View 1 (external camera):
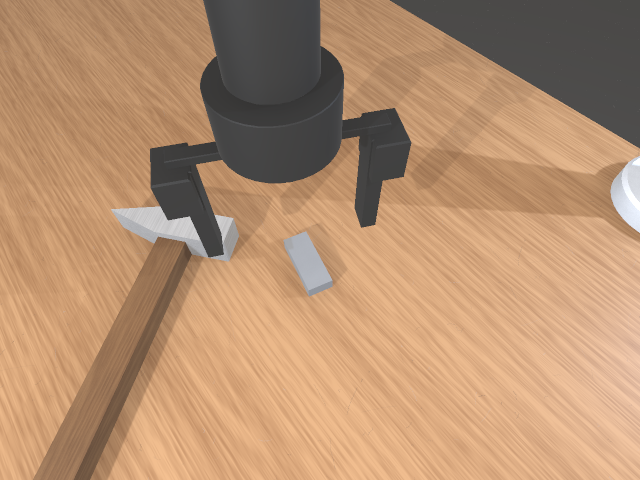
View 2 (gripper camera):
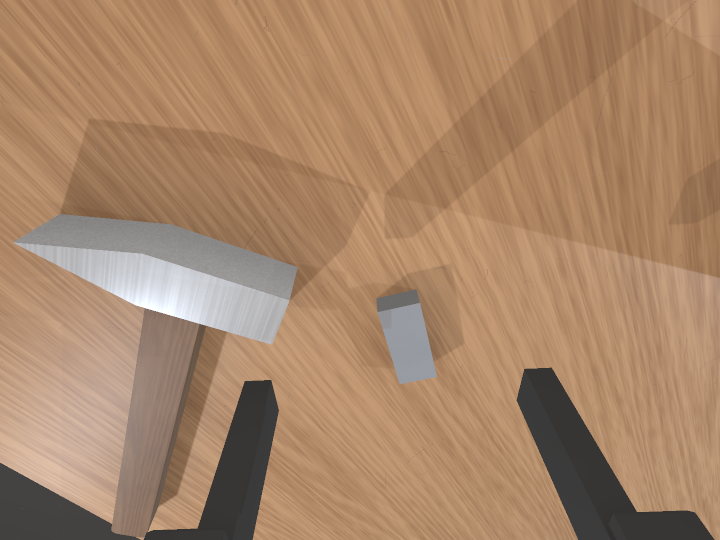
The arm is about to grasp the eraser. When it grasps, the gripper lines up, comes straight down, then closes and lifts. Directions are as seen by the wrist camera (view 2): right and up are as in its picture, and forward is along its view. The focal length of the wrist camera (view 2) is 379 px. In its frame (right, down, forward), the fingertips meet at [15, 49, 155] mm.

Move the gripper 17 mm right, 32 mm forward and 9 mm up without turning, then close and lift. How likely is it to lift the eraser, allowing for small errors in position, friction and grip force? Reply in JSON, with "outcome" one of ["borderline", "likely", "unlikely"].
{"outcome": "borderline"}
